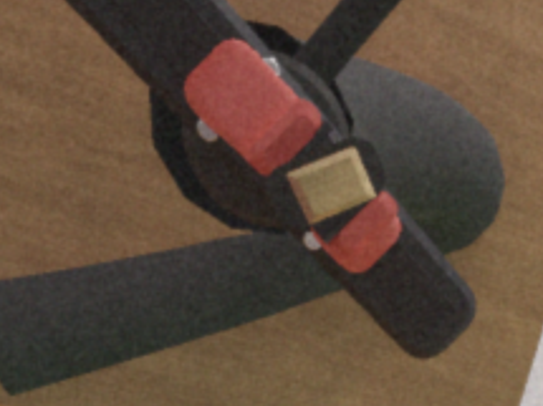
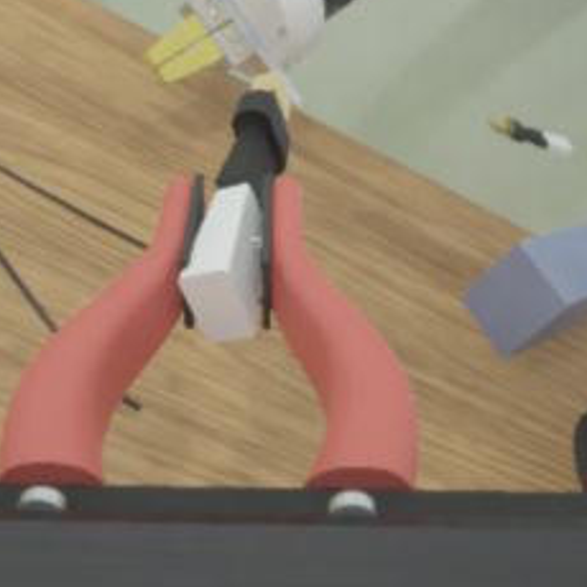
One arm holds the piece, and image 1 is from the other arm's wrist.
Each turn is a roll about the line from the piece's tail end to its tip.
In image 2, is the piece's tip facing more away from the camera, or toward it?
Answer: away
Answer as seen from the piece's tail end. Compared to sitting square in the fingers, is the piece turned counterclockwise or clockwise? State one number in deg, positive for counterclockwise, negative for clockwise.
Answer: 20
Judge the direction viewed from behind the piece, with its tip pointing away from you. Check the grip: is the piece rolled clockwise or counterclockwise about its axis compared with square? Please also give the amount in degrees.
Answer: 20° counterclockwise
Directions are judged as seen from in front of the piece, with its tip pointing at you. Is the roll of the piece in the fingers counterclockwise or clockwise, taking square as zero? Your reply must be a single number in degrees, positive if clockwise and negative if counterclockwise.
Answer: 20
